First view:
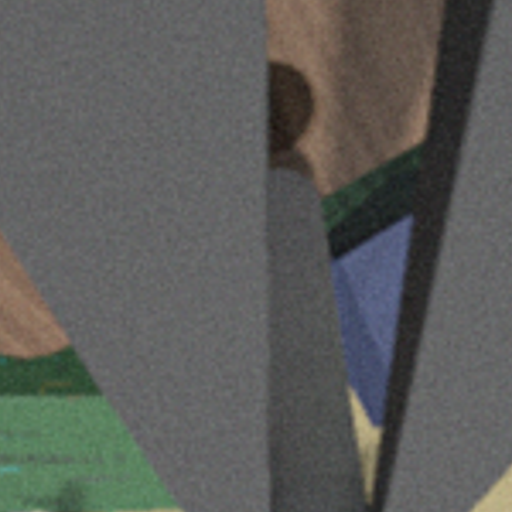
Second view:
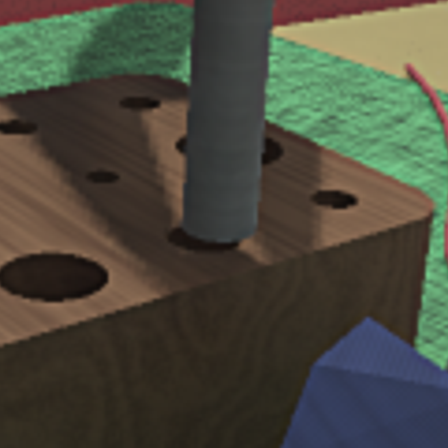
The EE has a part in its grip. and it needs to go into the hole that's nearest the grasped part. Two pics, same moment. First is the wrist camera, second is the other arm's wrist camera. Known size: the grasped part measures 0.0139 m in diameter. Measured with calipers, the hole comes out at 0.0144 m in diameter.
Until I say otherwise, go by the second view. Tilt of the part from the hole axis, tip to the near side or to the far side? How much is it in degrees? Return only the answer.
0°
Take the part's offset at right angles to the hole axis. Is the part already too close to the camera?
Yes
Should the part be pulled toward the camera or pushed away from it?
pushed
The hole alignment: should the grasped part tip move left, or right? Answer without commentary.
left
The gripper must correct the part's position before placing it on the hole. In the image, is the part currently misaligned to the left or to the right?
To the right
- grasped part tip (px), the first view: (276, 210)
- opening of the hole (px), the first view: (266, 114)
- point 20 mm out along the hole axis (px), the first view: (281, 217)
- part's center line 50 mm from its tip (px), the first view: (314, 481)
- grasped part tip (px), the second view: (219, 226)
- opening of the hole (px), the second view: (204, 234)
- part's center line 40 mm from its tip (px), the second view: (232, 16)
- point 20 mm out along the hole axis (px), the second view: (210, 138)
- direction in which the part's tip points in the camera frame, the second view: [-0.06, 0.90, 0.43]
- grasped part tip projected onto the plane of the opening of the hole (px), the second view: (217, 257)
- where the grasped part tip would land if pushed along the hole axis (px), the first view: (272, 179)
